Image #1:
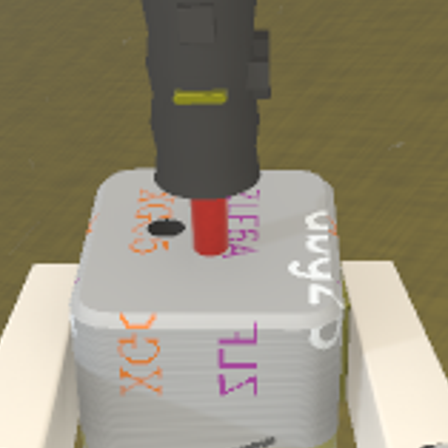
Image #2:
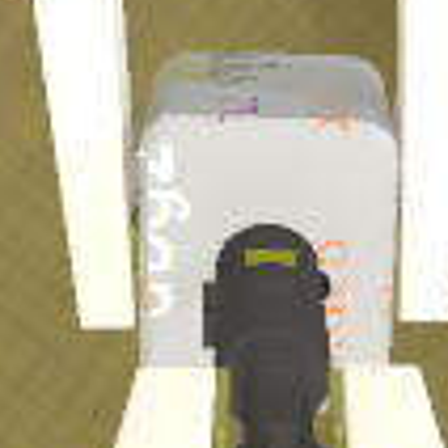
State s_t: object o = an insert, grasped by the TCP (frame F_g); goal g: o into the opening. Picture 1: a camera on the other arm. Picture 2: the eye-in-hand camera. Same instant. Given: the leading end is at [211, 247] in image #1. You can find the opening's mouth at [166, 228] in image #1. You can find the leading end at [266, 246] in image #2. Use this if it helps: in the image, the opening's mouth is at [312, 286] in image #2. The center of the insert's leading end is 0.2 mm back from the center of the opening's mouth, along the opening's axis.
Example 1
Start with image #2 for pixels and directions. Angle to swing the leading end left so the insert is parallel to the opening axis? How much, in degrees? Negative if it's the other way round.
-1.3
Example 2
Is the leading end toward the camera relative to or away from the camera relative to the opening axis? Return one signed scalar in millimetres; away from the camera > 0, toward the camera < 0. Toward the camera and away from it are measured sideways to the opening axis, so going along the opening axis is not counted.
-5.5
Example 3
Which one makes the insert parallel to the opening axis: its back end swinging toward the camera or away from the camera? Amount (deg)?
0.1 degrees toward
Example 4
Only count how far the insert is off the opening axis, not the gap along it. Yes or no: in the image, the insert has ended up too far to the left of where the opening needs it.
Yes
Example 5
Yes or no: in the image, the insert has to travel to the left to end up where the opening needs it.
No
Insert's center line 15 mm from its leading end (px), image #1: [205, 134]
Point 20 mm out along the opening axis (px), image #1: [159, 76]
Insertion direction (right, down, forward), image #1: [0.01, 0.82, 0.57]
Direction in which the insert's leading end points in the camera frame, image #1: [0.03, 0.82, 0.56]
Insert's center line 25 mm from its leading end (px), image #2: [270, 320]
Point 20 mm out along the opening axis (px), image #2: [315, 347]
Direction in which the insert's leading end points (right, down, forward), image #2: [-0.08, -0.43, 0.90]
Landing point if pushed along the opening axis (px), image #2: [266, 245]
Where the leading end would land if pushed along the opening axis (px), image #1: [211, 249]
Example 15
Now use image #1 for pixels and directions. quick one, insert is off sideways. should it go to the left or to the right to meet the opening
to the left
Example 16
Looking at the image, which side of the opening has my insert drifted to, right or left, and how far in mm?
Right, 5.4 mm
